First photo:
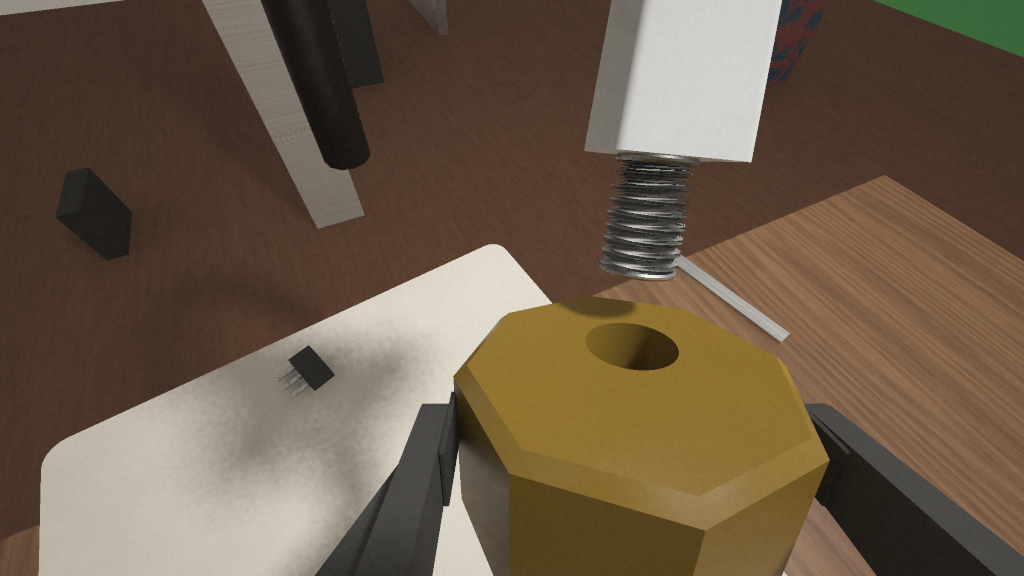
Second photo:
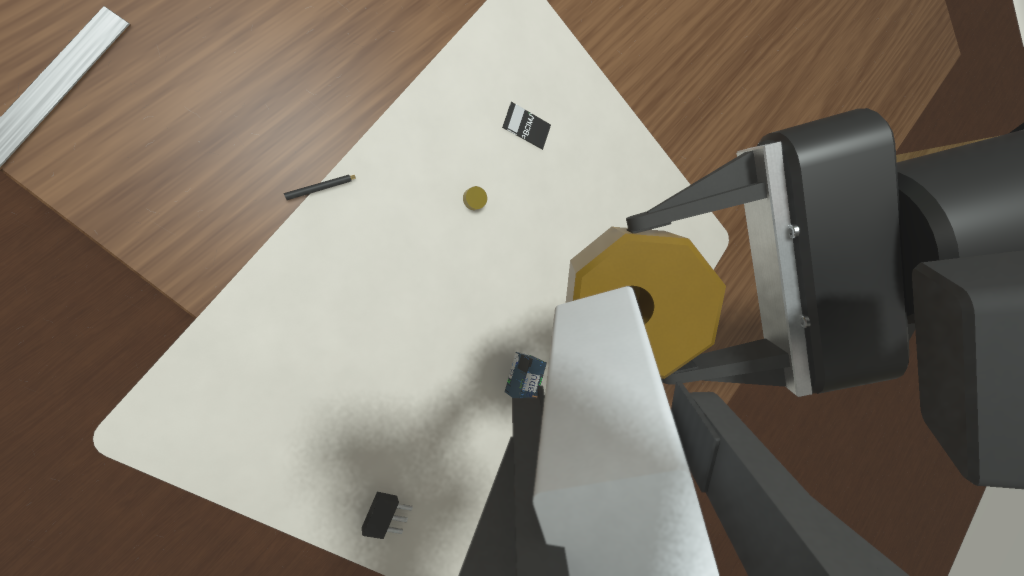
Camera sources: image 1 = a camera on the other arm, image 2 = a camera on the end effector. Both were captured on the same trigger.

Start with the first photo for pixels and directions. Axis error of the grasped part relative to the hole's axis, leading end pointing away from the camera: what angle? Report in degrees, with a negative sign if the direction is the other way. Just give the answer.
-7
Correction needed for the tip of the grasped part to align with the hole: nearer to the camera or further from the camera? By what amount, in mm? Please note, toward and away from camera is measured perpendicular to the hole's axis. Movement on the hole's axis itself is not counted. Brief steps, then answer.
The first photo: leading end at (635, 271), hole at (630, 344)
The second photo: leading end at (600, 315), hole at (631, 307)
Let g be the gap along the axis, d the offset away from the first photo's camera, and s the offset to the right in the first photo
s ≈ -0.8 mm
In the first photo it looks 15.0 mm out along the axis: 0.87 g + 0.5 d = 15.0
In the second photo it looks -3.9 mm out along the axis: 0.35 g - 0.63 d - 0.7 s = -3.9
Solving: g = 10.0 mm, d = 12.6 mm
So: nearer, 12.6 mm
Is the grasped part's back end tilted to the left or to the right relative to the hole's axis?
right
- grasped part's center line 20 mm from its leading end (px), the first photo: (654, 171)
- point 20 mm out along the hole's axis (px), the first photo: (644, 242)
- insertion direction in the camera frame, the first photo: [0.00, 0.92, 0.40]
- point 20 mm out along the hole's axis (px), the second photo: (644, 324)
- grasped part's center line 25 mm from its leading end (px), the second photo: (602, 335)
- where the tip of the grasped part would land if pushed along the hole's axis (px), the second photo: (596, 307)
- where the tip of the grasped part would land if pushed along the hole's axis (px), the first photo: (630, 314)
